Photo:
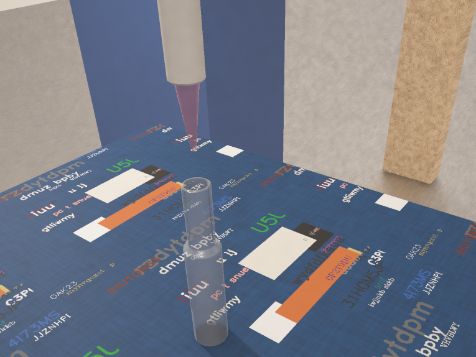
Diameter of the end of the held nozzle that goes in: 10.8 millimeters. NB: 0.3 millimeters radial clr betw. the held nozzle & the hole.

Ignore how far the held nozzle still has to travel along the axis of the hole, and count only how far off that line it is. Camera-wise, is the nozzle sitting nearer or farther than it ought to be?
farther
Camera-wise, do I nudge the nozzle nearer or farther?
nearer
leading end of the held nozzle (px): [193, 150]
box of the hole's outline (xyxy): [183, 178, 208, 190]
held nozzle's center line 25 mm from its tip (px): [188, 96]
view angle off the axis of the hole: 61°
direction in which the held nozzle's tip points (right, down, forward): [0.03, 0.81, 0.58]
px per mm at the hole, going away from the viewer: 1.1
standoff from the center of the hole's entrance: 13.6 mm
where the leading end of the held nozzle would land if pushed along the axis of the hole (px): [196, 177]
